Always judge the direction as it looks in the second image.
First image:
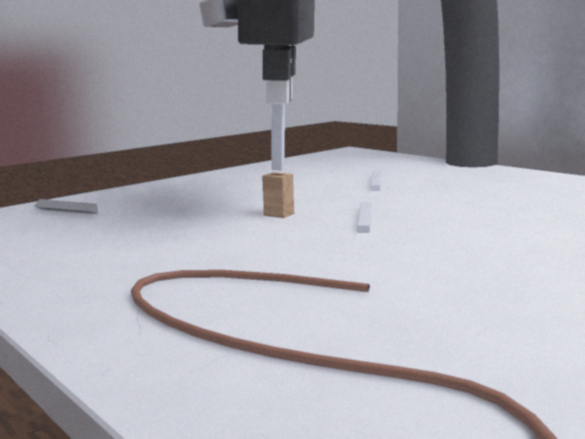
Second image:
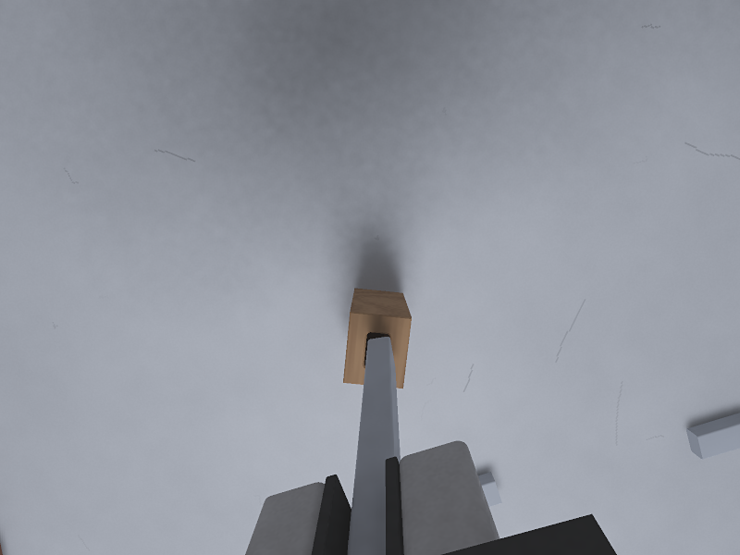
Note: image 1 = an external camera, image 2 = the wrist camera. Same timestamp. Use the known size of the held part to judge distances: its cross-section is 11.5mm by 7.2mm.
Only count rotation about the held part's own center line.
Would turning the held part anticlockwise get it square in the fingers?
Yes

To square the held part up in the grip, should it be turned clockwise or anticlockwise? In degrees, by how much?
10 deg anticlockwise
